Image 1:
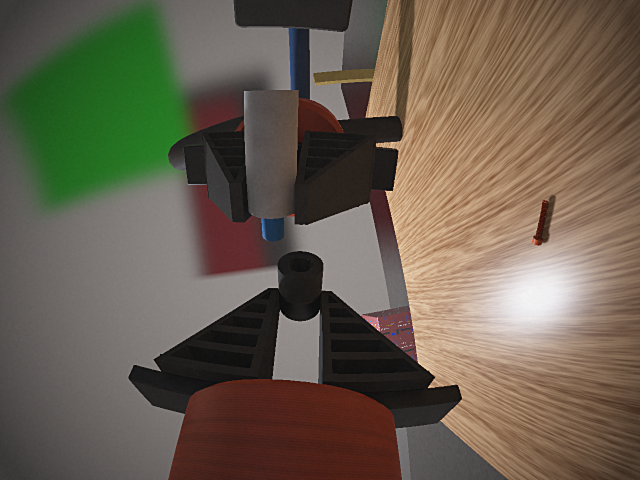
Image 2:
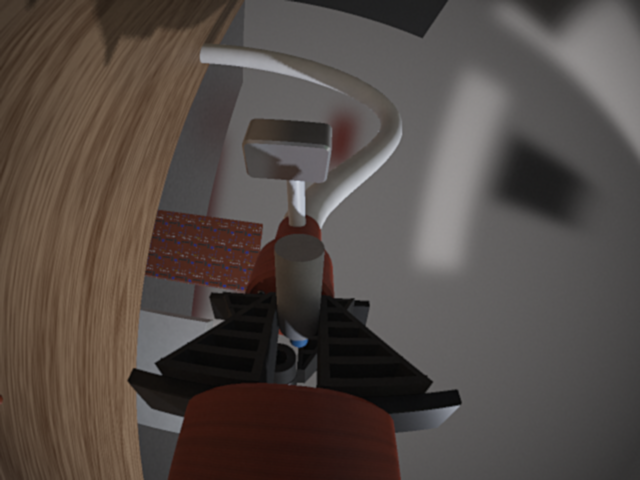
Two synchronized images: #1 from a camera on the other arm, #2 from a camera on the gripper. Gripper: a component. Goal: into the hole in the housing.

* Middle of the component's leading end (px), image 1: (273, 236)
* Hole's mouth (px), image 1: (300, 264)
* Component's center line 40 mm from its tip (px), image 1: (271, 120)
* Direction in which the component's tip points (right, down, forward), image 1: [-0.04, 0.86, 0.50]
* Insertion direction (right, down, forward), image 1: [-0.05, 0.84, 0.54]
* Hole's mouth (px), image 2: (277, 357)
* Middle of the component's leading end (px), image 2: (298, 340)
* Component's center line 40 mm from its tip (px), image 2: (299, 269)
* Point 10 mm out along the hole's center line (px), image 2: (276, 344)
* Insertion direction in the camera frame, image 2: [-0.05, 0.87, 0.49]
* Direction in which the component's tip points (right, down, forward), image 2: [-0.06, 0.84, 0.53]
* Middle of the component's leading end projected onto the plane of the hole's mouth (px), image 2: (298, 357)
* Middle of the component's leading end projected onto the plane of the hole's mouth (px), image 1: (274, 264)
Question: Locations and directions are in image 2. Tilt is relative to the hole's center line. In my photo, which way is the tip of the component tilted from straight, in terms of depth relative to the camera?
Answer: Away from the camera
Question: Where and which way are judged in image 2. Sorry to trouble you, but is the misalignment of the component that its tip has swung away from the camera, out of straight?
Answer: Yes
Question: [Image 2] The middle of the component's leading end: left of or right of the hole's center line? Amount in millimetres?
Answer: Right, 9.7 mm
